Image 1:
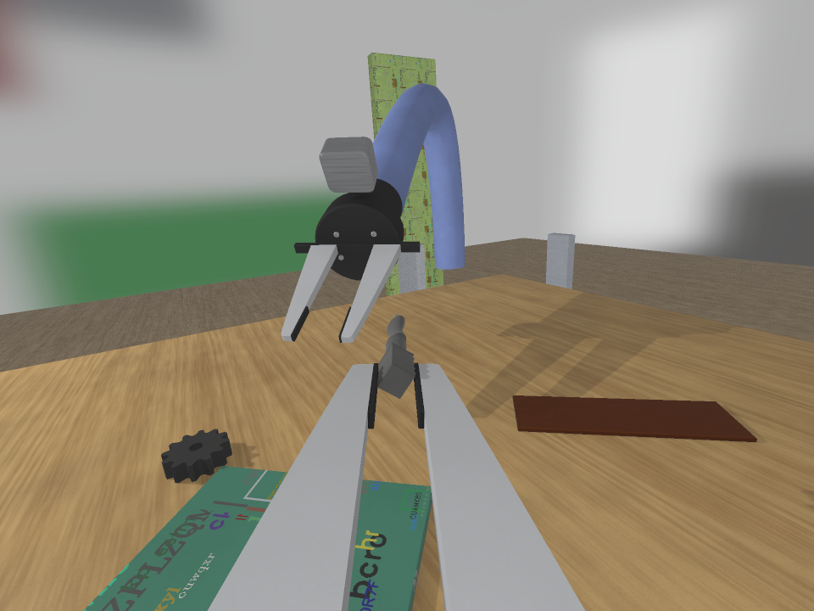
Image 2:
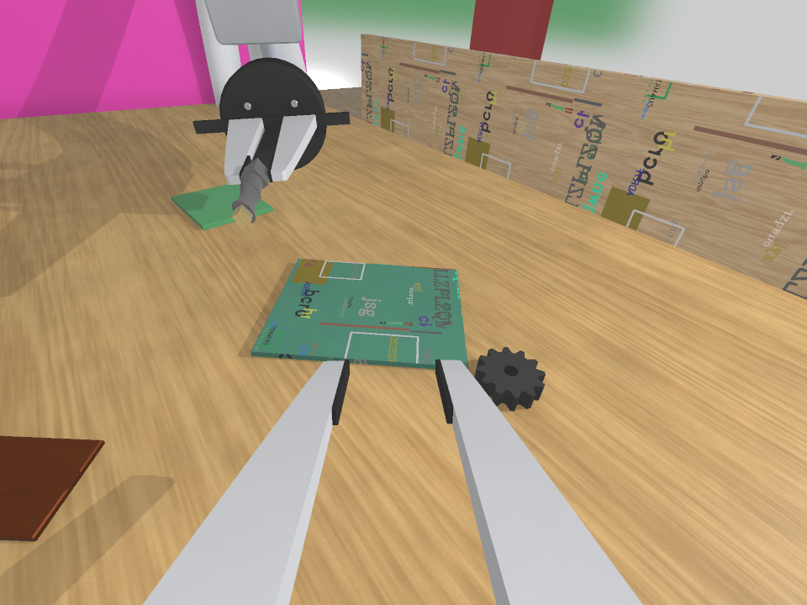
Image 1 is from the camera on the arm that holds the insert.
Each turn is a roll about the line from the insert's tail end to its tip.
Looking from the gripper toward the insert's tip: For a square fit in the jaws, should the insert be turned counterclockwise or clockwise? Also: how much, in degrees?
Counterclockwise, 31°
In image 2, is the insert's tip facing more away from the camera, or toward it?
Toward
